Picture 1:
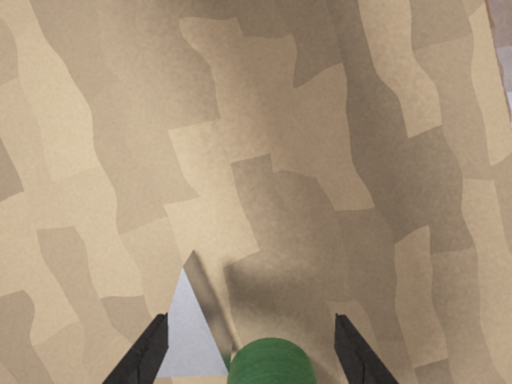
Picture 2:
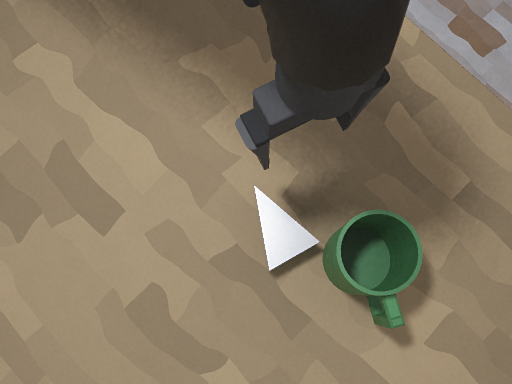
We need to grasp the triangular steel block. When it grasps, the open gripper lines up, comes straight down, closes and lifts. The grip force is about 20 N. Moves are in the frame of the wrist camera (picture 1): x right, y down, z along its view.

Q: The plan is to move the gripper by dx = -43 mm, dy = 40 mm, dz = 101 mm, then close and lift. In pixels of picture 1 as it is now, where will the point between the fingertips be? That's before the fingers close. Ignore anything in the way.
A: (193, 326)

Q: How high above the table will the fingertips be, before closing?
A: 23 mm

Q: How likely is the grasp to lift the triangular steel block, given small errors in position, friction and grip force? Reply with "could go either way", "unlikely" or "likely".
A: likely

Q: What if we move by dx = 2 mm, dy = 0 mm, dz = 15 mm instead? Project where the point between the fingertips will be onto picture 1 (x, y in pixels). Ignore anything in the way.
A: (256, 317)

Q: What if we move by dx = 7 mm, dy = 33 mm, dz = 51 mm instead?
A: (266, 351)

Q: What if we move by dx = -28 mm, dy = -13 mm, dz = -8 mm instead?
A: (180, 305)

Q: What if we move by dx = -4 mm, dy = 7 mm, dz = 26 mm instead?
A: (245, 322)

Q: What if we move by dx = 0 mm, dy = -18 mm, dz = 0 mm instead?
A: (251, 288)

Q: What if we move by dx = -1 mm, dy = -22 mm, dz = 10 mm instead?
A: (248, 270)

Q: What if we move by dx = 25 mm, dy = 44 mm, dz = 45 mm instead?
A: (297, 375)

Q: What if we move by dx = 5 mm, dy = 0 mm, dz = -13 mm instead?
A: (265, 344)
